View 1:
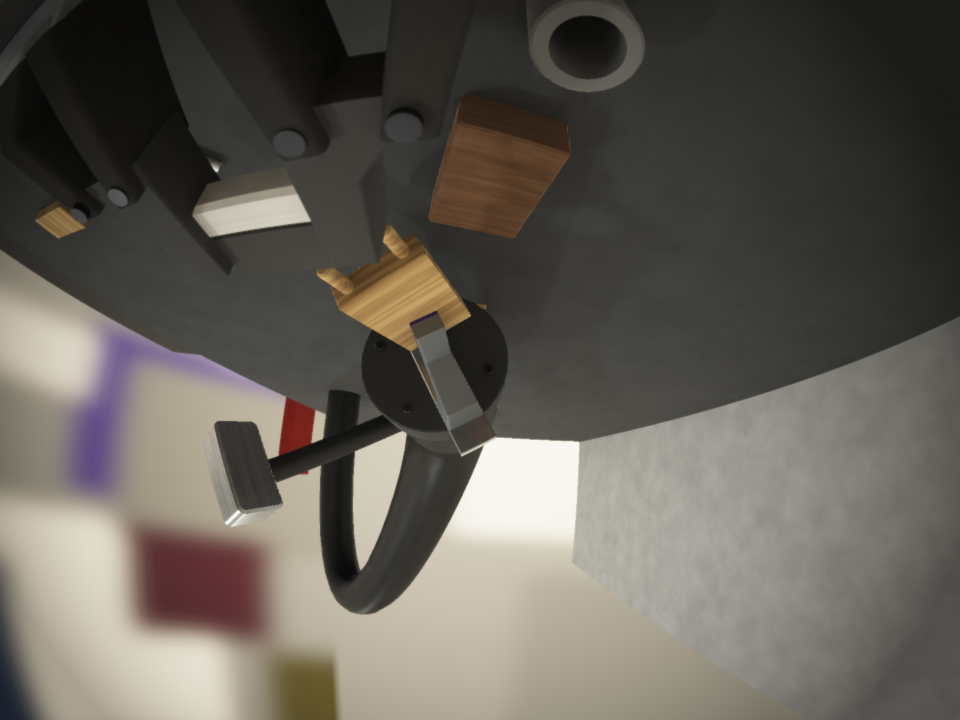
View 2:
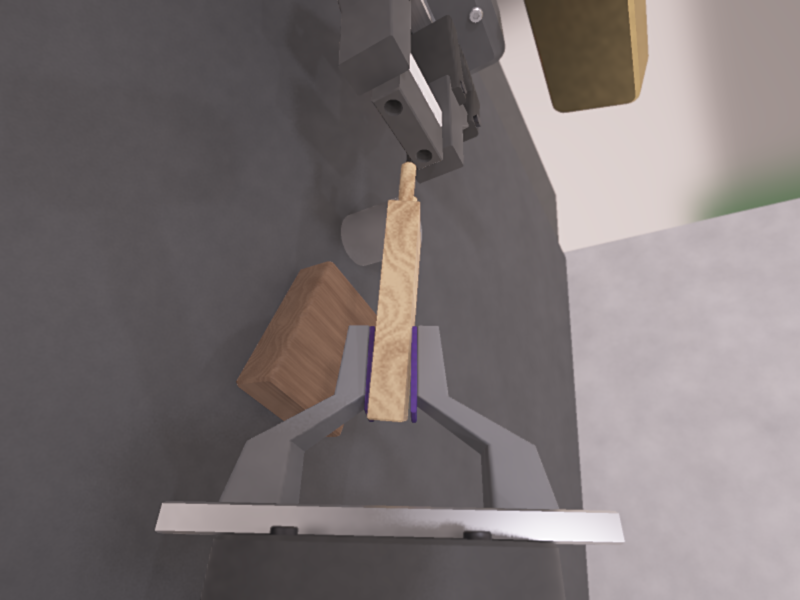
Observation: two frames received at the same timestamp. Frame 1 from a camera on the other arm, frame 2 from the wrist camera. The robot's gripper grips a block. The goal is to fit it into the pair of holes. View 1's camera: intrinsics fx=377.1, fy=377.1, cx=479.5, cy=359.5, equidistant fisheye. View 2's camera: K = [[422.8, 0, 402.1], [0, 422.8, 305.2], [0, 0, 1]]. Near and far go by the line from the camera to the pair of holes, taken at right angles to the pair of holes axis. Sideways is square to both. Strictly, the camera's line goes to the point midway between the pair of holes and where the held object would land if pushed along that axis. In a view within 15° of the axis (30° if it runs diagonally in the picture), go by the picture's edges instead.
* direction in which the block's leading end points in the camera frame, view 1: [-0.20, -0.19, -0.96]
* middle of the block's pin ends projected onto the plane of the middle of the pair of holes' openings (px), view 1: (344, 233)
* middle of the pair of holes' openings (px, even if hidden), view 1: (295, 257)

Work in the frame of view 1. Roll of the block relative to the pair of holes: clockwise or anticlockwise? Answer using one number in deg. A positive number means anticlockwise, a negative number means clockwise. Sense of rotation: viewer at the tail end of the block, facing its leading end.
-27
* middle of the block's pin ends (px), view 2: (409, 182)
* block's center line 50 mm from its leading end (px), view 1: (420, 311)
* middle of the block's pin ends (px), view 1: (351, 248)

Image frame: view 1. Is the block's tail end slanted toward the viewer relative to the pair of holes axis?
no

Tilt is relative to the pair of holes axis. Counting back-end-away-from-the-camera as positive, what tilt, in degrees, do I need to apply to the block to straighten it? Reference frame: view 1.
-2 degrees
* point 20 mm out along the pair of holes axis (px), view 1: (324, 300)

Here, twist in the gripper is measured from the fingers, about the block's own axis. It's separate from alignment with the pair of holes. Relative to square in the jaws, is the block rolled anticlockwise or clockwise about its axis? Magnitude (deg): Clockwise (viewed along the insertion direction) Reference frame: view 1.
0°
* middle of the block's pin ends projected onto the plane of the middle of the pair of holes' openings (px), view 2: (410, 168)

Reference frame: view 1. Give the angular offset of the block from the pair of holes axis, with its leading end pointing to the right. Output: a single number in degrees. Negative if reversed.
-15

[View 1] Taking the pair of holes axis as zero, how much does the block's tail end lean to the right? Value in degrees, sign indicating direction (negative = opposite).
+15
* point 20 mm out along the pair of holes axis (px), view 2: (408, 185)
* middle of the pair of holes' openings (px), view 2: (409, 133)
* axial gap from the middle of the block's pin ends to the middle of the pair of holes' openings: 5.8 mm

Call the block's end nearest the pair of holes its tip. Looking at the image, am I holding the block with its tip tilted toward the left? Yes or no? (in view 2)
No

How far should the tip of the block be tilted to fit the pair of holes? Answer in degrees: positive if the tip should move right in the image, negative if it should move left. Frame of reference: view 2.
-3°
